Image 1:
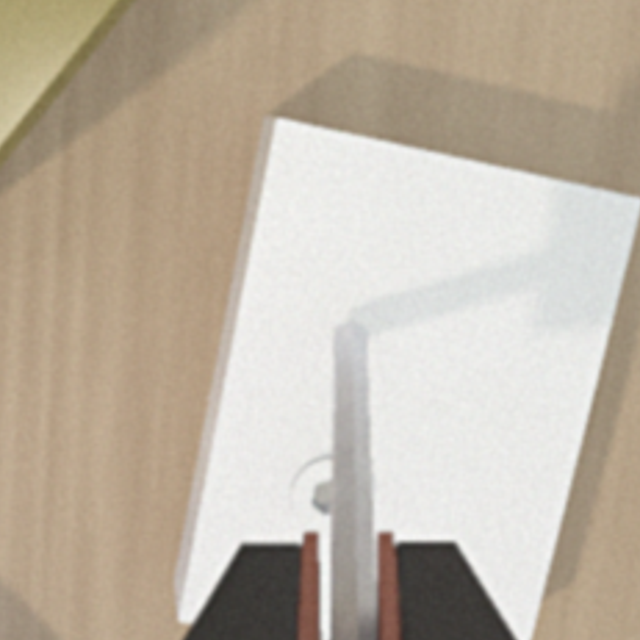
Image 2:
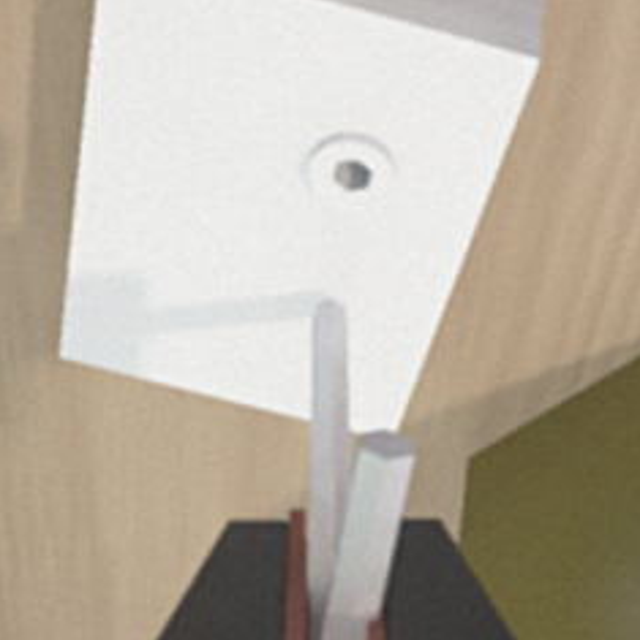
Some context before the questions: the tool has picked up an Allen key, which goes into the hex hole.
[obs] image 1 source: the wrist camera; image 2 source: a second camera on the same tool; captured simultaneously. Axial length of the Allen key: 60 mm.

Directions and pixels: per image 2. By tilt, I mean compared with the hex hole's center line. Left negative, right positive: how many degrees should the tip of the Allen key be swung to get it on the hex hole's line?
5°

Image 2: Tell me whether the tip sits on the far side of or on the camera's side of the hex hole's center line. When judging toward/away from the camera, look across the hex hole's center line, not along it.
far side

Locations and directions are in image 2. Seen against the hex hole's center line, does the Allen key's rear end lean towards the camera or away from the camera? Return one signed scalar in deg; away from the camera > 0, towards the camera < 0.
-18
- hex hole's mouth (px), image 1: (330, 497)
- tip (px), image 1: (349, 335)
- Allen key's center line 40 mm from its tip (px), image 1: (352, 570)
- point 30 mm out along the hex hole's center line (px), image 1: (379, 593)
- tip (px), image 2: (329, 313)
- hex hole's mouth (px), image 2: (351, 177)
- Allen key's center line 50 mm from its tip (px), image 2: (331, 622)
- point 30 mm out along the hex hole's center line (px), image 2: (301, 414)
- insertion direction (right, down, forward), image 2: [0.14, -0.76, 0.64]
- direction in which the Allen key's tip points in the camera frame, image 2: [-0.01, -0.54, 0.84]
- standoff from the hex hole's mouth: 0.6 mm
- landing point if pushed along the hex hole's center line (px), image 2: (330, 308)
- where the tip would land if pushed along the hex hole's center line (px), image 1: (348, 334)

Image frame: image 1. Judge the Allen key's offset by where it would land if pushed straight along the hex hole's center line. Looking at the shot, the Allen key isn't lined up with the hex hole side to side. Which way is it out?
Right

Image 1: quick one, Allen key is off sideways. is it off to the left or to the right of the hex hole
to the right
